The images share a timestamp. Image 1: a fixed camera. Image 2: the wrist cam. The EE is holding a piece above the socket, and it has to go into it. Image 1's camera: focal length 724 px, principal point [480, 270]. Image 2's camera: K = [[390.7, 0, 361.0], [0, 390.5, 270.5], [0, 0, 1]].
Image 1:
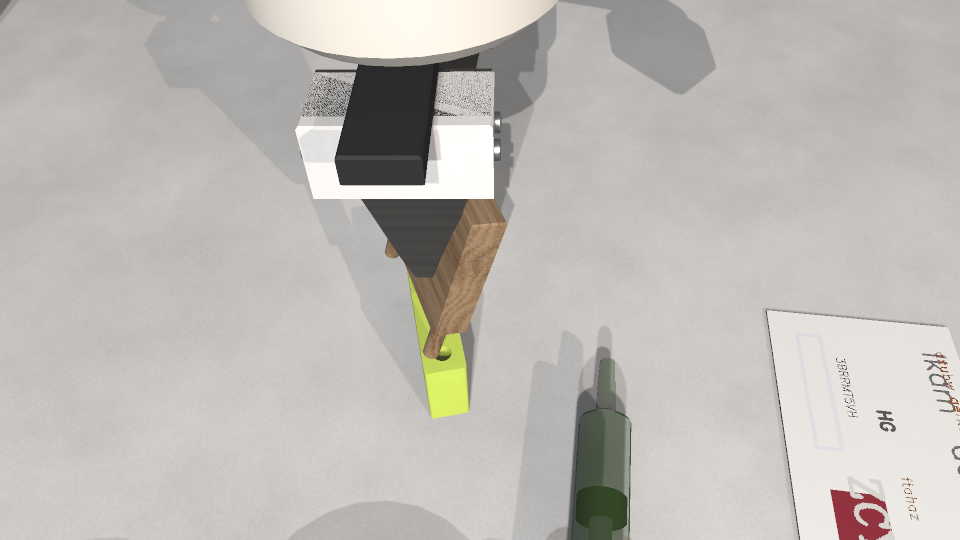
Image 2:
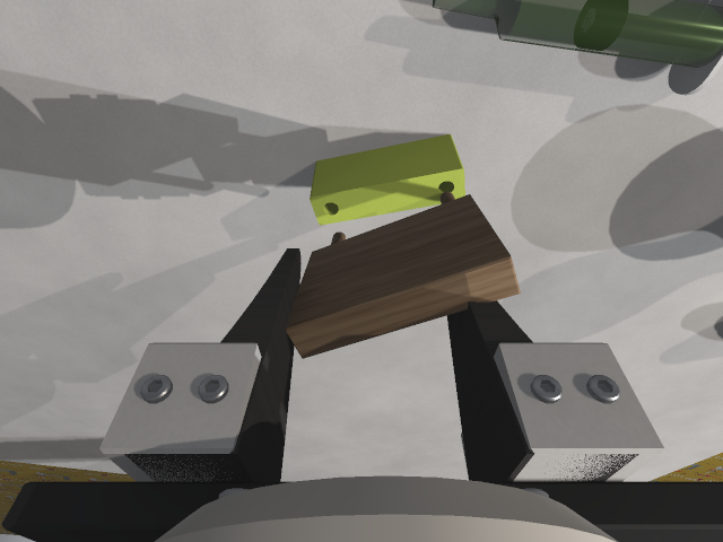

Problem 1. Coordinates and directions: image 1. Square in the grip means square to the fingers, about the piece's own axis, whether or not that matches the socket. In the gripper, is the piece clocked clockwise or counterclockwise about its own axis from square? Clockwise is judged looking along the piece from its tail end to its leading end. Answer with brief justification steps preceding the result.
Across its leading end, its midline runs from [403, 302] to [416, 300]
Square in the fingers, that would run from [402, 300] to [417, 302]
So it's rolled about 22° counterclockwise
=> Counterclockwise

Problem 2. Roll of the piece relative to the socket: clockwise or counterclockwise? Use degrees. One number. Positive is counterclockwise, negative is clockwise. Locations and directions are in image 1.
11

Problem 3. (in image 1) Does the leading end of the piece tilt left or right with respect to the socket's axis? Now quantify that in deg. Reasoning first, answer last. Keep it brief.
Leading end at [410, 301]
10 mm back along its center line: [416, 278]
If it were straight, that would be at [406, 278]
The difference has a component of 10.2 px right
At about 3.69 px/mm, that's 10.2 / 3.69 = 2.8 mm
Its tail end leans asin(2.8 / 10) = 16° that way, so its leading end points left
=> Left, 16°

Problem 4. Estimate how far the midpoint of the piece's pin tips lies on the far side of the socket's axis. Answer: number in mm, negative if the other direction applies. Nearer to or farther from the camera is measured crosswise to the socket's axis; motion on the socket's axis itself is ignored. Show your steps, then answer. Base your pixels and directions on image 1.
Image 1: leading end at [410, 301], socket at [432, 301]
Image 2: leading end at [391, 218], socket at [387, 198]
Let g be the gap along the axis, d the offset away from image 1's camera, and s the offset to the right in image 1
s ≈ -6.3 mm
In image 1 it looks 0.8 mm out along the axis: 0.63 g + 0.77 d + 0.02 s = 0.8
In image 2 it looks 0.8 mm across the axis (right is positive): -1.0 d - 0.07 s = 0.8
Solving: g = 1.9 mm, d = -0.4 mm
=> -0.4
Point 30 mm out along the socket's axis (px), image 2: [392, 264]
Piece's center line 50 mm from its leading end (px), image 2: [396, 302]
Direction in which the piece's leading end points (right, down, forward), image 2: [0.04, -0.48, 0.88]
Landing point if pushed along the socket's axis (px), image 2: [391, 214]
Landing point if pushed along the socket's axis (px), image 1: [410, 305]

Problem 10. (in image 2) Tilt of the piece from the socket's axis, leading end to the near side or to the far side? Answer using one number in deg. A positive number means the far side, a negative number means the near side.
16

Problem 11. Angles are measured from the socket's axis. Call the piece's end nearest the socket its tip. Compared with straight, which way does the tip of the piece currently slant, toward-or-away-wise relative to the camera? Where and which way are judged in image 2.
Away from the camera
